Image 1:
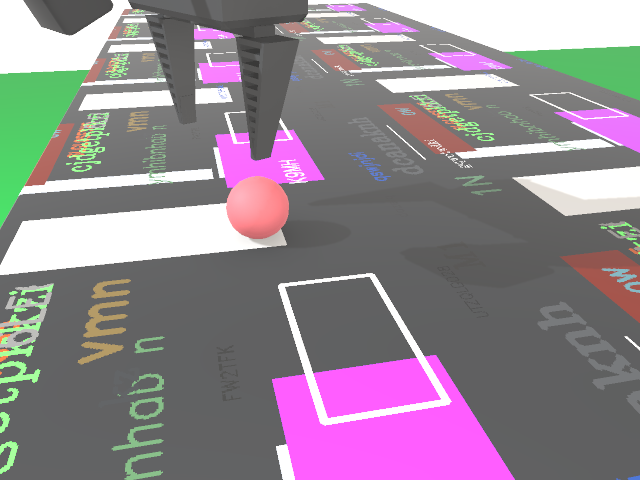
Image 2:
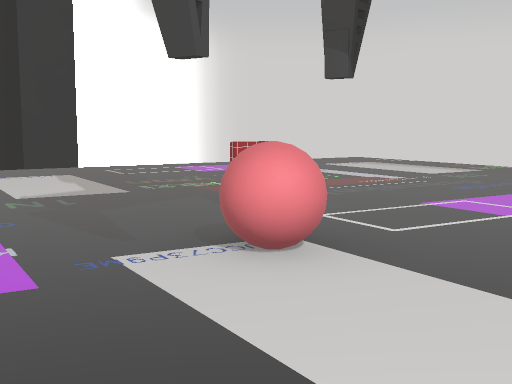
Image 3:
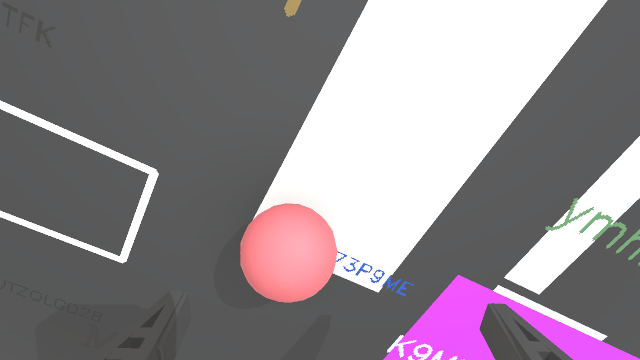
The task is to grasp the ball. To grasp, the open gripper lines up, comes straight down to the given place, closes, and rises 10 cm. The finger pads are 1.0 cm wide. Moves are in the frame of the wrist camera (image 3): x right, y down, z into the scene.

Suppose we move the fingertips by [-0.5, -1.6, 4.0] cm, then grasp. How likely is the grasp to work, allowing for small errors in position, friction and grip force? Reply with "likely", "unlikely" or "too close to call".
too close to call

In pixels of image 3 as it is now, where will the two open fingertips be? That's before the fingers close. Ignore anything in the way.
[214, 230] and [425, 239]

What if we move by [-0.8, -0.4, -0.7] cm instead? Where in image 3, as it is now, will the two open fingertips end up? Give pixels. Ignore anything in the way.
[152, 299] and [468, 311]

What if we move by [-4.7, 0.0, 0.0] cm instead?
[29, 305] and [326, 316]

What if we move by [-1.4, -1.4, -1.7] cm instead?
[107, 271] and [461, 285]

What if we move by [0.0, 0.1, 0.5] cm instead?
[196, 301] and [475, 311]

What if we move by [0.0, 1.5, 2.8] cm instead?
[218, 319] and [448, 327]

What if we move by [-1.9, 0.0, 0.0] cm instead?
[125, 305] and [419, 316]

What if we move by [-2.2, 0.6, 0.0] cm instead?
[116, 325] and [411, 335]
